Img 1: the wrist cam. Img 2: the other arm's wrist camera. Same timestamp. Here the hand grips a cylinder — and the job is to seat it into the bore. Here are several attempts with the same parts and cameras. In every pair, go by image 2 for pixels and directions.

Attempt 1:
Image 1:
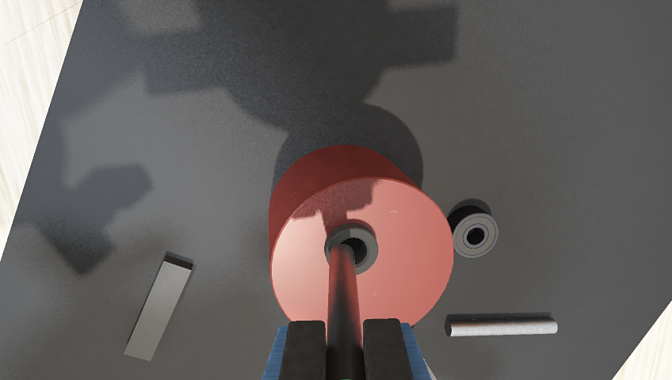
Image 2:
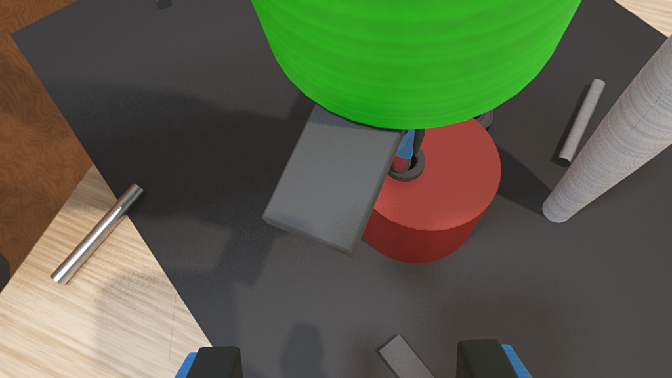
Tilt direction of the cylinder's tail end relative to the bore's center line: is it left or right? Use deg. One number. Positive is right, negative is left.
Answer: -3
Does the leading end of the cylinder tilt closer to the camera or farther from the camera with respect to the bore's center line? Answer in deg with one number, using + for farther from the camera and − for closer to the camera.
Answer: 9
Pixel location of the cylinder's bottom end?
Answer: x=400, y=163

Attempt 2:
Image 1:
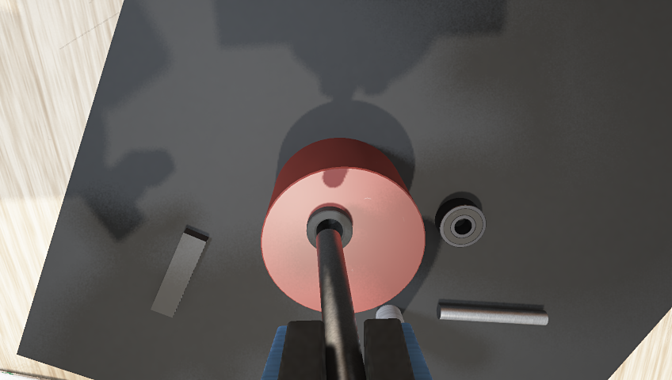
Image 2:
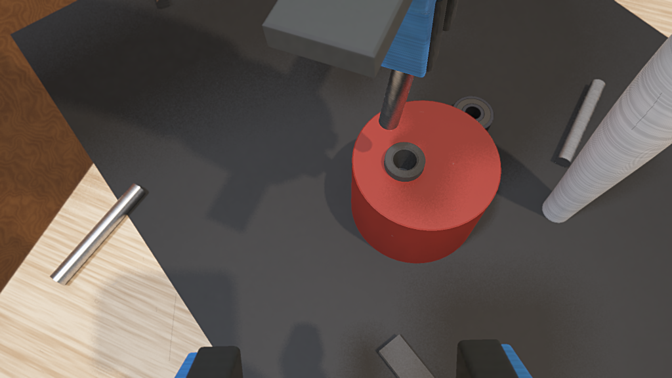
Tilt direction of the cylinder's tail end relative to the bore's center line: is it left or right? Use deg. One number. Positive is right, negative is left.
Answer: 5
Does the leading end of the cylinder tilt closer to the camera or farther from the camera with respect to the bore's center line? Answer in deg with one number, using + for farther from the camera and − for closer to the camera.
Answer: -2
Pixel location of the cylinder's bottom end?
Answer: x=388, y=121

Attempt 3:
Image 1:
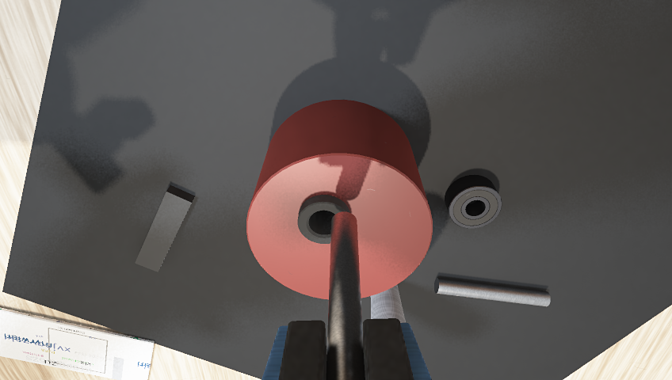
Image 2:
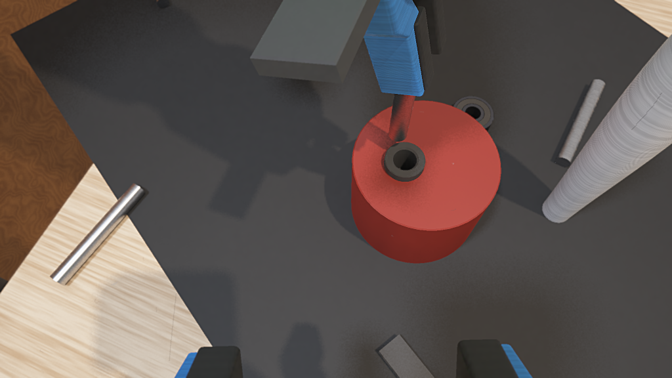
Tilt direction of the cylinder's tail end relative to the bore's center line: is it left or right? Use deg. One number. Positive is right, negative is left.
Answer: 0
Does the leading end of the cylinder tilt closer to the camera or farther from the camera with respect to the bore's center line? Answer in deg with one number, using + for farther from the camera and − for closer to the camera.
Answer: 0
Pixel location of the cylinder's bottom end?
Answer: x=397, y=133

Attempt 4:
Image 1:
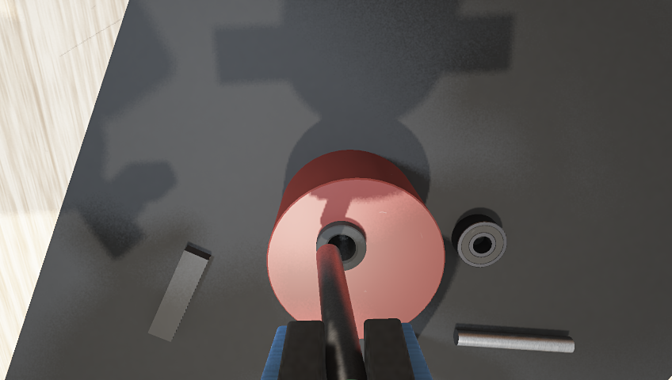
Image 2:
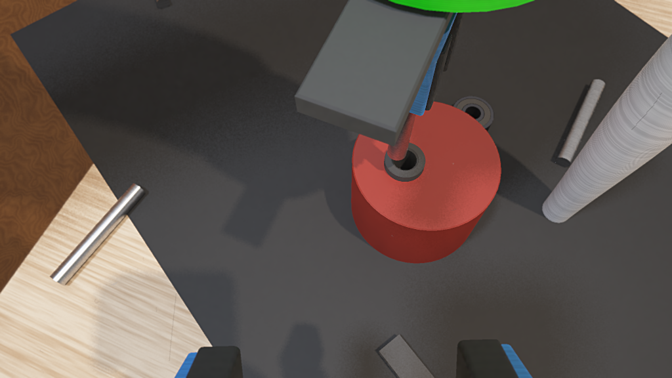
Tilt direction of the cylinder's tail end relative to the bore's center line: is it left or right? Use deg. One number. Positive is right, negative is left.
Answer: 1
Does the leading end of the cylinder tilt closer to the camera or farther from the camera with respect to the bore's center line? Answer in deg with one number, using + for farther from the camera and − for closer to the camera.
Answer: -3
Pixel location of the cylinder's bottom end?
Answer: x=396, y=152

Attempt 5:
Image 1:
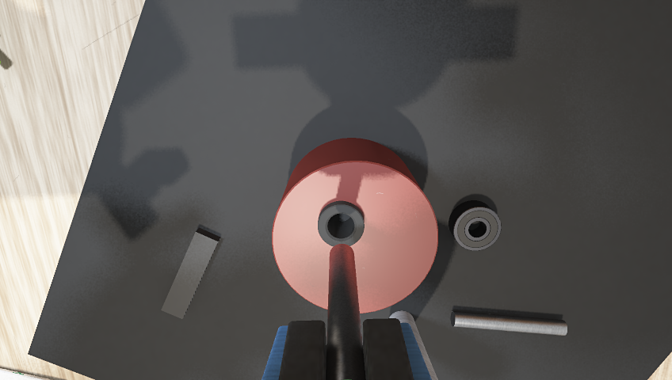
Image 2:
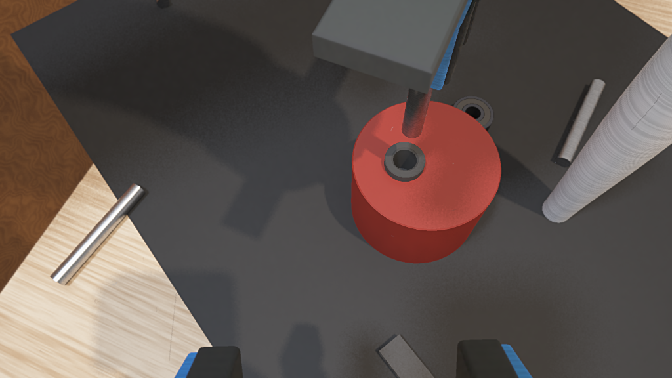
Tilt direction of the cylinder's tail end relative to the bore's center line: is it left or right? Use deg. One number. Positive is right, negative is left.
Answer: 0
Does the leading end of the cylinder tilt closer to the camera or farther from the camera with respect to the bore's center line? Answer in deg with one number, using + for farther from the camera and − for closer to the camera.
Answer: 0
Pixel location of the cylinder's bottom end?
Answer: x=411, y=129
